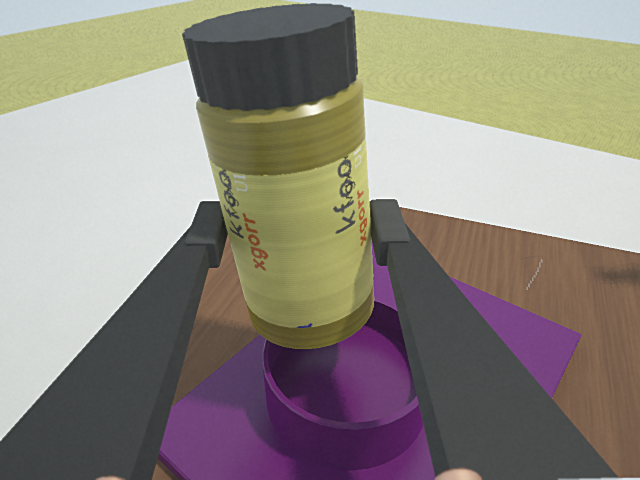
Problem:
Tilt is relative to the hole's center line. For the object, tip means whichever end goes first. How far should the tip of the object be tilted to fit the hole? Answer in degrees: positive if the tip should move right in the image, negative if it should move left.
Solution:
-6°
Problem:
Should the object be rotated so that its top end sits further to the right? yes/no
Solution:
yes
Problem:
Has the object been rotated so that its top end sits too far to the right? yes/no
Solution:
no
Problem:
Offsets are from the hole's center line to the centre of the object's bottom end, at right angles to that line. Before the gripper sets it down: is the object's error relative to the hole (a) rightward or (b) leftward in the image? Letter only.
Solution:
b
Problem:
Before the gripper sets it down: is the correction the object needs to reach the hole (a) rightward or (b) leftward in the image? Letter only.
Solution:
a
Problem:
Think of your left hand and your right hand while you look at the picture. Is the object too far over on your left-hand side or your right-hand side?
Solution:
It's too far over on the left-hand side.
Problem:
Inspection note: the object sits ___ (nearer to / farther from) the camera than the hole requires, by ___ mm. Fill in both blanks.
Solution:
Farther from, 7.6 mm
